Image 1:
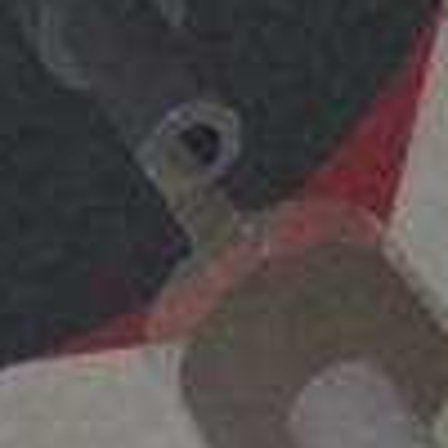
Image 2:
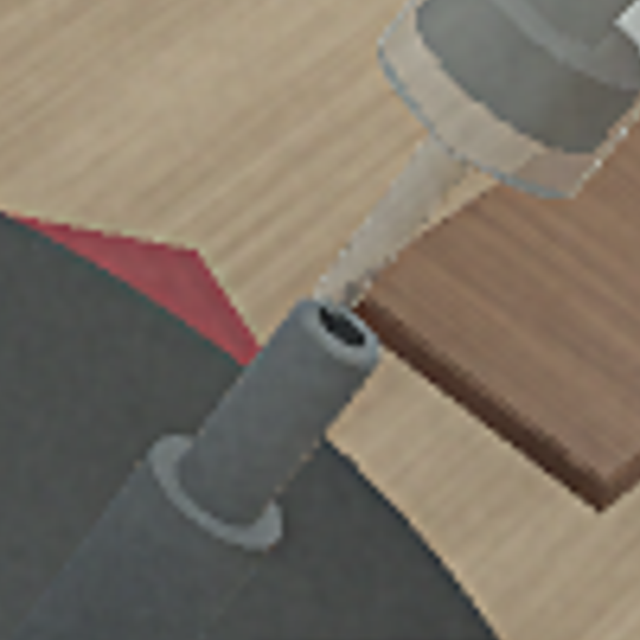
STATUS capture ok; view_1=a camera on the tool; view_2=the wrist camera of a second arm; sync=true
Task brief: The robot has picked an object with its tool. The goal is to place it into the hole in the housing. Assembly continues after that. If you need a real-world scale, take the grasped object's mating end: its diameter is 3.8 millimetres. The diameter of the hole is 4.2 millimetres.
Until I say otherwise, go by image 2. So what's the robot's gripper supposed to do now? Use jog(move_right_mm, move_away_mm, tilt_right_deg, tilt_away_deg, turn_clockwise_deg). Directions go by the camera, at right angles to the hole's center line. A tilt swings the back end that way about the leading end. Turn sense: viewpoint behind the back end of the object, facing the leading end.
jog(1.8, -1.9, -1, 1, 0)
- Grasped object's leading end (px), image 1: [161, 148]
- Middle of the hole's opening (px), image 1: [194, 149]
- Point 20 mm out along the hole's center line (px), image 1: [313, 325]
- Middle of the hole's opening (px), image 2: [342, 327]
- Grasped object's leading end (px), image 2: [330, 302]
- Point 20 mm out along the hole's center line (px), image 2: [502, 118]
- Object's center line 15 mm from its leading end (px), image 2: [450, 150]
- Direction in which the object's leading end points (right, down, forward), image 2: [-0.56, 0.73, 0.39]
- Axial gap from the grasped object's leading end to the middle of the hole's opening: 0 mm
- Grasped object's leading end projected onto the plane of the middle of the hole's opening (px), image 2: [329, 304]
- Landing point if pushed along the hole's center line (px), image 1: [160, 147]
